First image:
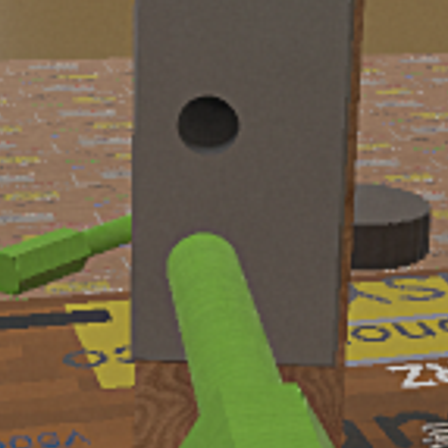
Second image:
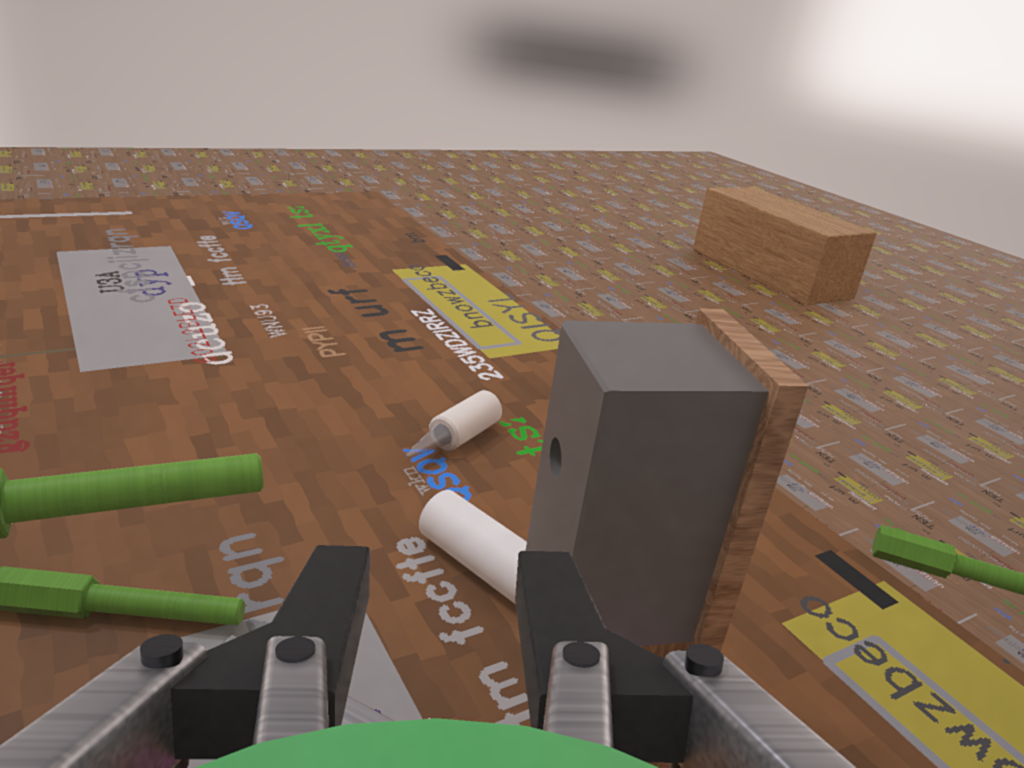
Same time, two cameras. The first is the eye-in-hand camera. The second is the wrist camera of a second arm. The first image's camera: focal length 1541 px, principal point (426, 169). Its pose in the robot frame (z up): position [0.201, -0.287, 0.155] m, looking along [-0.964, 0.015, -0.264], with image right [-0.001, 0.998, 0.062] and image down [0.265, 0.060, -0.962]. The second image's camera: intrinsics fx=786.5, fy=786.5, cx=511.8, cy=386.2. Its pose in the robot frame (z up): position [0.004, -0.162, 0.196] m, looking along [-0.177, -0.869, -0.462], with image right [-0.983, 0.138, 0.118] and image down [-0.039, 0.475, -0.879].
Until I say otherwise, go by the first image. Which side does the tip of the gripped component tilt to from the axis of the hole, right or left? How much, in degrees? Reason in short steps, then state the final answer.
Tip at (201, 264)
30 mm back along its center line: (231, 365)
If it were straight, that would be at (180, 363)
The difference has a component of 50.2 px right
At about 10.03 px/mm, that's 50.2 / 10.03 = 5.0 mm
Its tail end leans asin(5.0 / 30) = 10° that way, so its tip points left
Answer: Left, 10°
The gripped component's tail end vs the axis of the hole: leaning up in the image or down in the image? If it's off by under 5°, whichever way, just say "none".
none
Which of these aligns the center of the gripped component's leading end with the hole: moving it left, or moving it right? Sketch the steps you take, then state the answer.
Tip at (201, 264), hole at (208, 125)
Gap along the axis ≈ 67.8 mm
Pushed straight in, it lands at (231, 126)
Its miss has a component of 23.0 px right
Scale that way ≈ 6.25 px/mm
Offset = 23.0 / 6.25 = 3.7 mm
Answer: Left
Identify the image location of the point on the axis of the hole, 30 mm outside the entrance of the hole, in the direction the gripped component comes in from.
(194, 176)
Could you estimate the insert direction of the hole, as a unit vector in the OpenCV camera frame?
[-0.07, -0.27, 0.96]
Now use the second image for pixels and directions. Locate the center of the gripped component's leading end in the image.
(261, 472)
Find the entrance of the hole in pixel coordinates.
(555, 457)
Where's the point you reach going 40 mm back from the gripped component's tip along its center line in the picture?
(51, 496)
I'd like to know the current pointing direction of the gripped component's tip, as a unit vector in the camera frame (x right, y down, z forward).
[0.92, -0.08, 0.37]
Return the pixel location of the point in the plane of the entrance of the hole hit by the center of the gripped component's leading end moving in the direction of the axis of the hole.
(559, 466)
